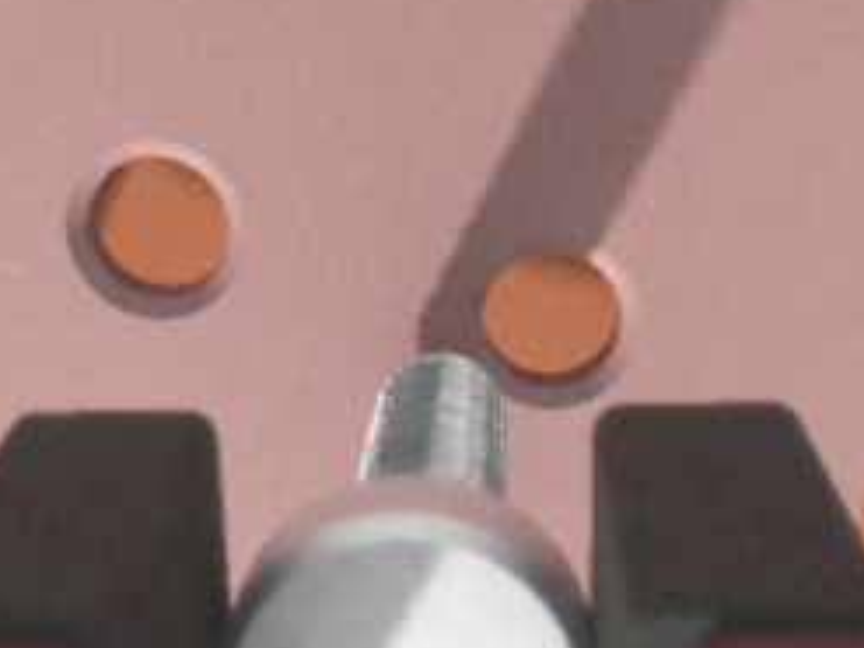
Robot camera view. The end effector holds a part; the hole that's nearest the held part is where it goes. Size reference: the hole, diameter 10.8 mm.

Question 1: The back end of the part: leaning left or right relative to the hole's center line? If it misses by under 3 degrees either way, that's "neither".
neither

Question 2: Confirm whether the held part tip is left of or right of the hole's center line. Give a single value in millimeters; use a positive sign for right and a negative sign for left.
-8.8

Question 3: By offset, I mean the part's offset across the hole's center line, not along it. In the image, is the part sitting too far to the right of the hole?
No

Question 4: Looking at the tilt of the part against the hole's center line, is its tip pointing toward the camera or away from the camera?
away

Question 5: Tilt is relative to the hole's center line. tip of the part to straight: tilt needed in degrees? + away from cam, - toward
-3°

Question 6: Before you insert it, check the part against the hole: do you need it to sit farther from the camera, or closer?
Closer

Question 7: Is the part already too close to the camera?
No
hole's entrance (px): (552, 325)
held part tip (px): (441, 414)
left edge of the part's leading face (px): (379, 417)
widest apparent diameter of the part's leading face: 125 px
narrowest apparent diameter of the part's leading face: 120 px
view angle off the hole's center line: 16 degrees
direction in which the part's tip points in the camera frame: [0.01, -0.35, 0.94]
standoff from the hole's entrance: 3.1 mm
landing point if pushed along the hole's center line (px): (441, 401)
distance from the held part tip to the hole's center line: 10.5 mm
